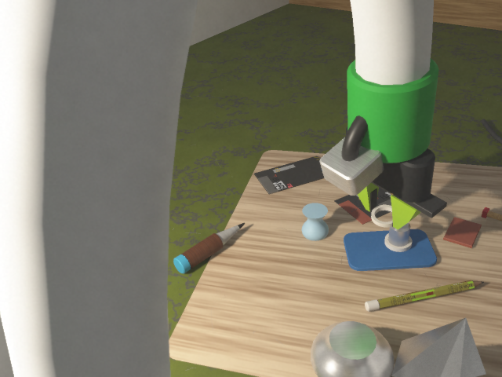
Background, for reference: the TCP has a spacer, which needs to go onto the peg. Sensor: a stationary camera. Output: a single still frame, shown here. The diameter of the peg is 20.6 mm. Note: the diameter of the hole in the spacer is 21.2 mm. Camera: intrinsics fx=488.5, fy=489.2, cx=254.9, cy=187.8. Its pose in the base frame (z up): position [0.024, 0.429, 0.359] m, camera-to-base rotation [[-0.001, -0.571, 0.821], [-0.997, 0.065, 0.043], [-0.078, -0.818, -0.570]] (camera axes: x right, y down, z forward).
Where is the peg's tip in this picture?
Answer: (400, 224)

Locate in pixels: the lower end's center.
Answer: (385, 217)

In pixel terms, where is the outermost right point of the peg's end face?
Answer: (408, 225)

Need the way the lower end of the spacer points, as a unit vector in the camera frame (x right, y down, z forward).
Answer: [0.14, 0.74, 0.65]

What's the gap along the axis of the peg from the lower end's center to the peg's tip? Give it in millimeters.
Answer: 13 mm

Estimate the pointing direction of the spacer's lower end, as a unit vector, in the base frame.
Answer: [0.11, -0.06, -0.99]

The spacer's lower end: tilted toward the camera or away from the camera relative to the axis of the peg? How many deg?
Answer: away, 7.1°

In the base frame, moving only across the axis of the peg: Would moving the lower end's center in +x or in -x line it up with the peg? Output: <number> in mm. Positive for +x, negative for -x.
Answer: +4

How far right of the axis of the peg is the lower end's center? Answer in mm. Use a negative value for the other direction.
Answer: -15

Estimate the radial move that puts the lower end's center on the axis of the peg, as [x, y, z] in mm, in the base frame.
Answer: [3.8, -17.1, 0.0]

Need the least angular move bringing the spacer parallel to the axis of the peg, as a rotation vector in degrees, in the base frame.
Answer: [3, 6, 0]

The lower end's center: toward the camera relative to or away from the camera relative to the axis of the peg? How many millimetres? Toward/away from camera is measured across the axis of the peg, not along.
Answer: toward, 9 mm

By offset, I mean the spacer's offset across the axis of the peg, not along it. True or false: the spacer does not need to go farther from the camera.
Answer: False

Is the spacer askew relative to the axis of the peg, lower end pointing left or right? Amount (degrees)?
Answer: right, 1.4°

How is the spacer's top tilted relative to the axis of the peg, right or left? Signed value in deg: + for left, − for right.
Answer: +1.4

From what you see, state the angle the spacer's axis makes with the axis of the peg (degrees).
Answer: 7.2°
